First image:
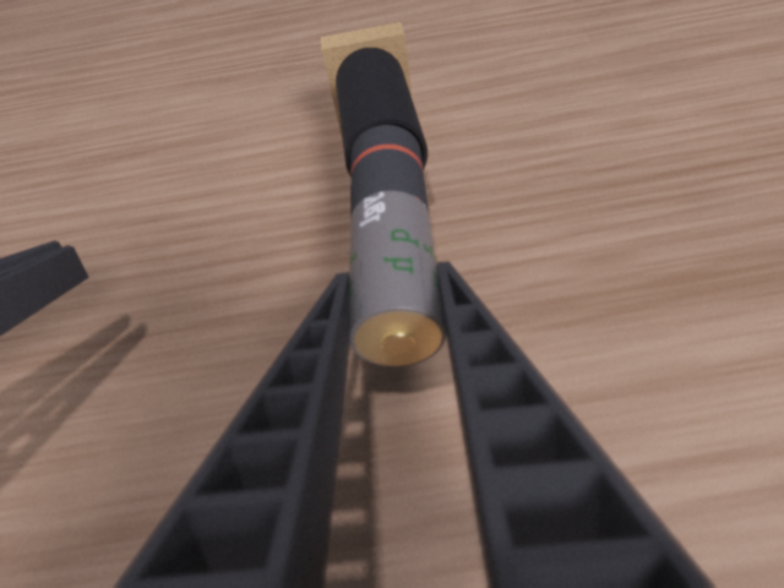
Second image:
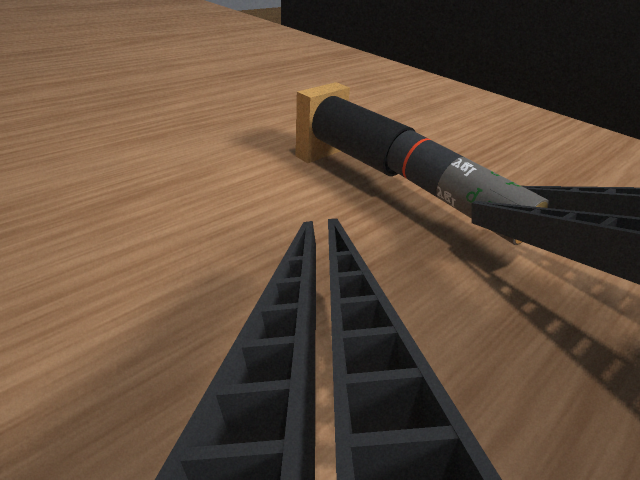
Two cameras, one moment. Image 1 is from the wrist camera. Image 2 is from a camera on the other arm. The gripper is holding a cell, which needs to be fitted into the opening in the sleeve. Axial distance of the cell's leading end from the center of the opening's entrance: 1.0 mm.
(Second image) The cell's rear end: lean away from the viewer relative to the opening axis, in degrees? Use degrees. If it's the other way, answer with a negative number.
-4
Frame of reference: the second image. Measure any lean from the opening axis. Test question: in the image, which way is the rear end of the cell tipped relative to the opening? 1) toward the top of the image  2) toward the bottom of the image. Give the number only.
2
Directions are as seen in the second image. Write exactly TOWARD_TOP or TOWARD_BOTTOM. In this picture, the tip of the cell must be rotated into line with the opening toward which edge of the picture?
TOWARD_BOTTOM
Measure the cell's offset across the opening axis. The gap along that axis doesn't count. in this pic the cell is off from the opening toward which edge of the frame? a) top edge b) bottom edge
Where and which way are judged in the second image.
a
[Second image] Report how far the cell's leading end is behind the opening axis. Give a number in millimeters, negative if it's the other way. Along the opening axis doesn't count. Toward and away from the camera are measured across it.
-0.9
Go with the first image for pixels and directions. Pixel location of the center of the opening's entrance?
[386, 158]
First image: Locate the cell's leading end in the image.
[385, 155]
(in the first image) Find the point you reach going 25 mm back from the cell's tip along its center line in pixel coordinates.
[389, 208]
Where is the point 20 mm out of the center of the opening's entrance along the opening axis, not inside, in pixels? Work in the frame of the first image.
[395, 196]
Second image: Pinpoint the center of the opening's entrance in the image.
[400, 152]
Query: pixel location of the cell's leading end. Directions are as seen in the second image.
[402, 150]
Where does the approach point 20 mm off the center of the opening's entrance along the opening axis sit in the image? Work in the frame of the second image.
[433, 168]
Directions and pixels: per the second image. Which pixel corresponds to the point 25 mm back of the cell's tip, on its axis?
[441, 172]
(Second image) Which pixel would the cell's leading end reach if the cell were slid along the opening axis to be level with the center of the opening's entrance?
[400, 149]
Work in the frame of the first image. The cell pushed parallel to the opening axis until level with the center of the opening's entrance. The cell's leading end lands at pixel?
[385, 153]
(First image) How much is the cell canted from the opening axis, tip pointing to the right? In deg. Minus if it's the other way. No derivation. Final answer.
5
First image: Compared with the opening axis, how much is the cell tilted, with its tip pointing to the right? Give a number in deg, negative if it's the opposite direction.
5
